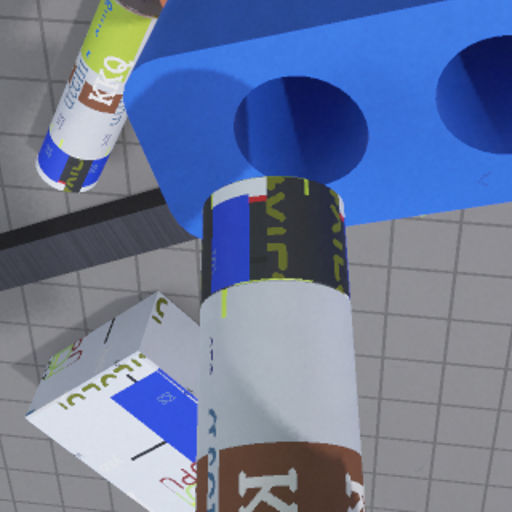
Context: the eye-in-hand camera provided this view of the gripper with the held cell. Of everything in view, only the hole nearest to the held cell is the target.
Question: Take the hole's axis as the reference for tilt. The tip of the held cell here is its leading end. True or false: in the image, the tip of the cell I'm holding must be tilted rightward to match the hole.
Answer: True

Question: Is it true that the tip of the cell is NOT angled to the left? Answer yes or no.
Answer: no

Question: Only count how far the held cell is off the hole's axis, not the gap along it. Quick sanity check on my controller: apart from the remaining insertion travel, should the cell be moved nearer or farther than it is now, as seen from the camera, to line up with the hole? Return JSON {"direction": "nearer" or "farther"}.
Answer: {"direction": "farther"}

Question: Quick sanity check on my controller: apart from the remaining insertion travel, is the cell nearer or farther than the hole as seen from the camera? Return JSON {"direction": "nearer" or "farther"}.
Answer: {"direction": "nearer"}

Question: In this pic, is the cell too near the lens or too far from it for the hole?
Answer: Too near

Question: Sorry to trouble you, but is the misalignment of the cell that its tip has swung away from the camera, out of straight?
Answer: No

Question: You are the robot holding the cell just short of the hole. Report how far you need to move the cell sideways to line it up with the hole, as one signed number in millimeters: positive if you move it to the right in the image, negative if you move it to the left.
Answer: +1.3 mm

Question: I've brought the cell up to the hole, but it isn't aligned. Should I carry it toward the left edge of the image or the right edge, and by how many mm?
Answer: The right edge, 1.3 mm
